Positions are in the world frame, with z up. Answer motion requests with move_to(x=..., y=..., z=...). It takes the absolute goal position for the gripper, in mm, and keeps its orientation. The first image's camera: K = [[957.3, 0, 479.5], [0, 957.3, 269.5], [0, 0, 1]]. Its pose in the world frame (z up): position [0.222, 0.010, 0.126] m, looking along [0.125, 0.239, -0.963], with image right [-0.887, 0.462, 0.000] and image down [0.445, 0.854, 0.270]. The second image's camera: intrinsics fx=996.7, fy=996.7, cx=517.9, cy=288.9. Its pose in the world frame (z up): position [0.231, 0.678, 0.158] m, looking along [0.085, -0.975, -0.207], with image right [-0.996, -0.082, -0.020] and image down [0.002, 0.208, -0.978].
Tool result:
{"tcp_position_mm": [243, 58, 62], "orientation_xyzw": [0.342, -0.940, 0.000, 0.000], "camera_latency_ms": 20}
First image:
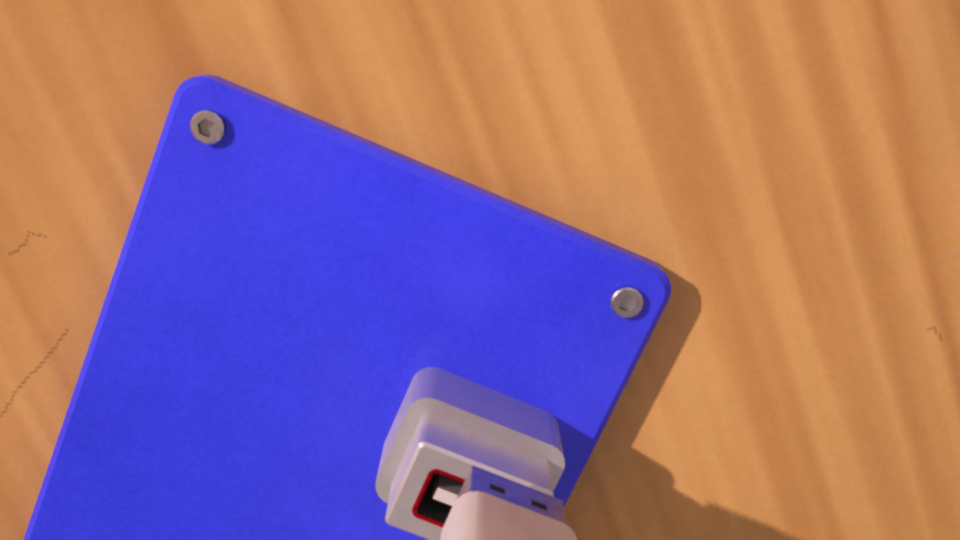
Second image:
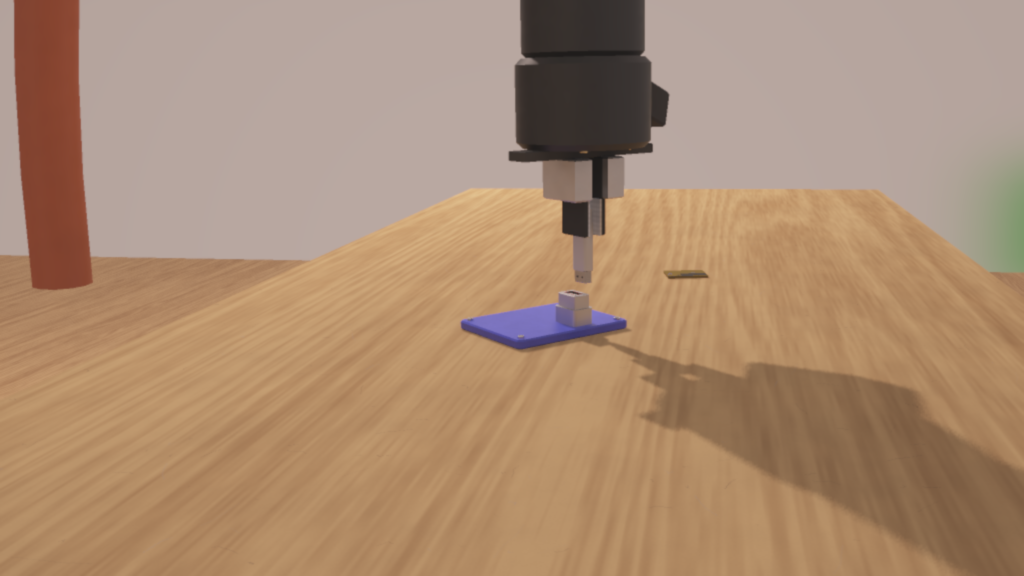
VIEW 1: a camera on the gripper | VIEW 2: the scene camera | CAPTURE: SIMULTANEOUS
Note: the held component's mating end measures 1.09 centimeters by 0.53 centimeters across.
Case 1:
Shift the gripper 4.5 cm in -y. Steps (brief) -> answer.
Now at [243, 58, 62]
Move by [0, -45, 0]
x: 243 + 0 = 243
y: 58 - 45 = 13
z: 62 + 0 = 62
So: move_to(x=243, y=13, z=62)
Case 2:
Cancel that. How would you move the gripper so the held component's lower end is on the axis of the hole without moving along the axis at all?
move_to(x=249, y=60, z=62)
